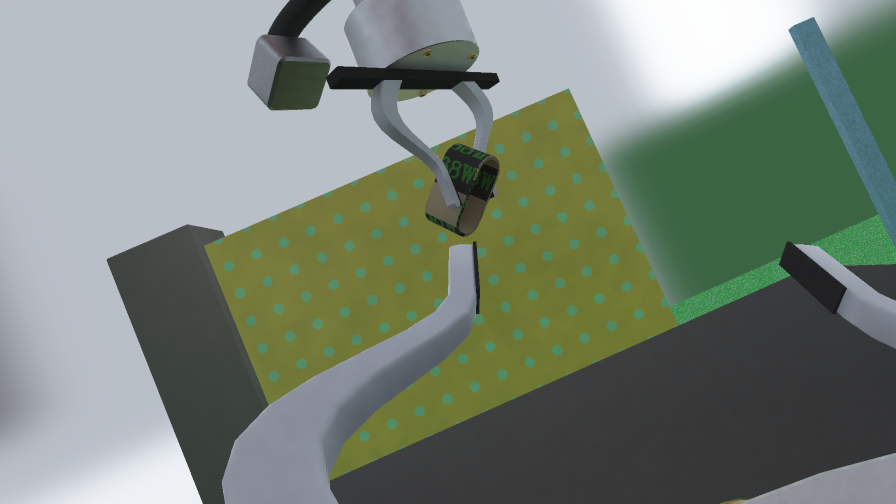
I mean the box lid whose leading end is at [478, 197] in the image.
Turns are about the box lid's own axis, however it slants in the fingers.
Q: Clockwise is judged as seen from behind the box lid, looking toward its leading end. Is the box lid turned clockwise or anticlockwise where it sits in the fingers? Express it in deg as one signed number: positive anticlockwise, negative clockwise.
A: 19

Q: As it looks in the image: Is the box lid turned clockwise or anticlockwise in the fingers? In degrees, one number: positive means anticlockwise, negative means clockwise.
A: -19

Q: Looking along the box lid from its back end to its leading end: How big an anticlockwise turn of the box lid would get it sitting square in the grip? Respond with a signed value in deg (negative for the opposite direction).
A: -19

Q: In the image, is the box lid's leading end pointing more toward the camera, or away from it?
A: toward
